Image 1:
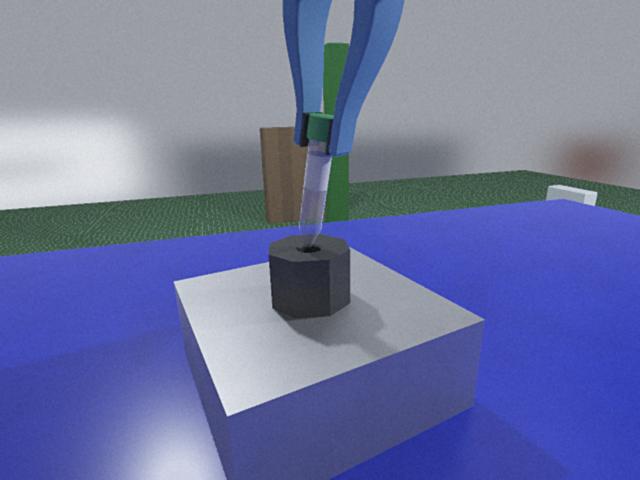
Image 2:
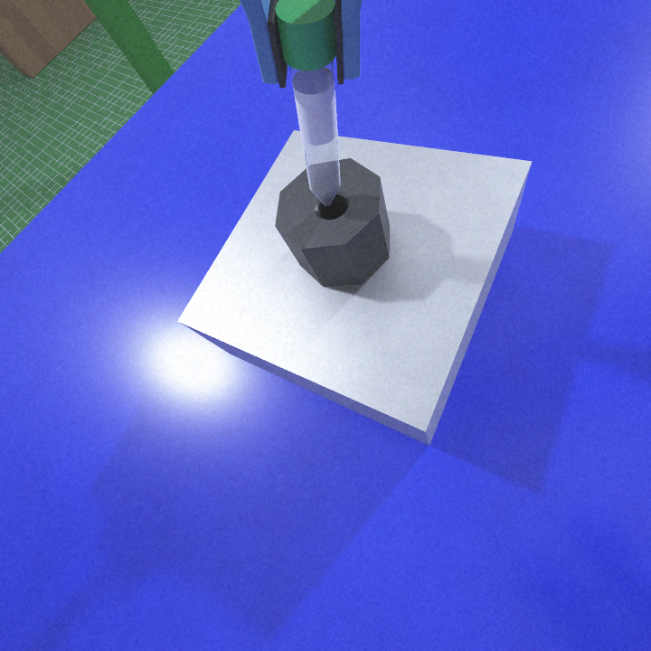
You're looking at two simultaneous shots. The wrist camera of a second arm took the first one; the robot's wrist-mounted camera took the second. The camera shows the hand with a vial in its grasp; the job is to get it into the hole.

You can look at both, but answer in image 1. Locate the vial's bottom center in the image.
[307, 246]
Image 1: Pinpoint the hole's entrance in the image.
[309, 248]
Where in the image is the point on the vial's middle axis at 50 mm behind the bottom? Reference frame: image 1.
[318, 164]
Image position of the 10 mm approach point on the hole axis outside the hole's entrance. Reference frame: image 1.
[308, 232]
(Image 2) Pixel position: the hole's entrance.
[332, 205]
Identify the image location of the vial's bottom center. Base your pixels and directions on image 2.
[327, 203]
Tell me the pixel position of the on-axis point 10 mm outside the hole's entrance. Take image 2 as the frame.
[325, 189]
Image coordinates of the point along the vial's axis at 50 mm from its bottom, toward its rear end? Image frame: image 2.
[315, 97]
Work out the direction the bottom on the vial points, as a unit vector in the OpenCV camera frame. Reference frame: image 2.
[0.08, 0.38, 0.92]
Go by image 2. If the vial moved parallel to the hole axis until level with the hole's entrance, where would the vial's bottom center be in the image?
[327, 203]
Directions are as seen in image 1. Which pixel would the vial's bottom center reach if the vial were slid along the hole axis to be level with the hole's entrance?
[307, 246]
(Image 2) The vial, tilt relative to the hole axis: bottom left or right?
left
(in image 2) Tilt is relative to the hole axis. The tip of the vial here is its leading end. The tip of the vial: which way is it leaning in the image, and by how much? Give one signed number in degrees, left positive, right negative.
11°
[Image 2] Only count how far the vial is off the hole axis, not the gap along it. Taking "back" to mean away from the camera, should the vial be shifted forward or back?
forward
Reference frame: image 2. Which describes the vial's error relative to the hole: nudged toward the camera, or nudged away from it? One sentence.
It's nudged away from the camera.
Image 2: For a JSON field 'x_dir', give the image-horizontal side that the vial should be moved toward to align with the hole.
right
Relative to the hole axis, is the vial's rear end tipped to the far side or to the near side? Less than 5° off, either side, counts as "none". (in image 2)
none
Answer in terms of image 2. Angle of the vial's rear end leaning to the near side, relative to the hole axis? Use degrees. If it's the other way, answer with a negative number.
4
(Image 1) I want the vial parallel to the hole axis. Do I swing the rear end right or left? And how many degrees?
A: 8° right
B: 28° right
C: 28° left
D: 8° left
D
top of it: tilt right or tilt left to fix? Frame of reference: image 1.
left
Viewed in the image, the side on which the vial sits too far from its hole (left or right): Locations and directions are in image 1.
Left
